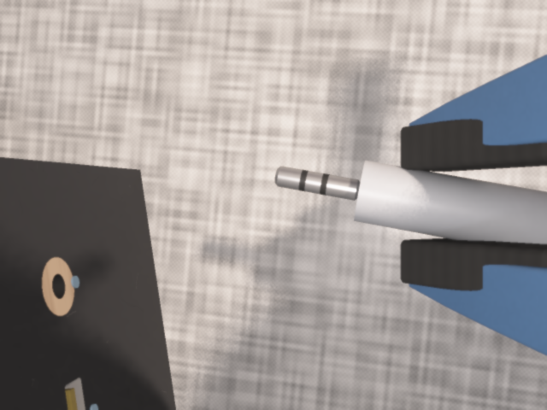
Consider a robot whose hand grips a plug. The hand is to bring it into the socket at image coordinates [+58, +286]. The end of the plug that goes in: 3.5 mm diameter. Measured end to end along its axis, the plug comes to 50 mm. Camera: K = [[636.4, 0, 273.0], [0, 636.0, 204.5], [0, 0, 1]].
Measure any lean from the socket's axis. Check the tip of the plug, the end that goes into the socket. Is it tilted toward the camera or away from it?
Toward the camera
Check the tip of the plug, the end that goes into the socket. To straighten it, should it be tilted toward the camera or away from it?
Away from it
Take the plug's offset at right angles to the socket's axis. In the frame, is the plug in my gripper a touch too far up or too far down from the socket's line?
up
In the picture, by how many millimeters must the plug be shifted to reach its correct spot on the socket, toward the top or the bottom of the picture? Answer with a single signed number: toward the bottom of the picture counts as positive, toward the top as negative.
+12 mm
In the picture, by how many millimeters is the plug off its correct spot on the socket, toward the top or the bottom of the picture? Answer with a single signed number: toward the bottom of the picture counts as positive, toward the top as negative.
-12 mm
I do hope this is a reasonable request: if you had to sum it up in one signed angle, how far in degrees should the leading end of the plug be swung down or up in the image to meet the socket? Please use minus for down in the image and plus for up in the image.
-19°
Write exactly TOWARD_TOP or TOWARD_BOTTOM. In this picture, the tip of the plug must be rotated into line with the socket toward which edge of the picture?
TOWARD_BOTTOM
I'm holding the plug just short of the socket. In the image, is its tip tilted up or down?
Up
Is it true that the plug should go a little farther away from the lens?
No
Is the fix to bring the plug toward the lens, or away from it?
Toward the lens, 14 mm.
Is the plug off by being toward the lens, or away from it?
Away from the lens, 14 mm.
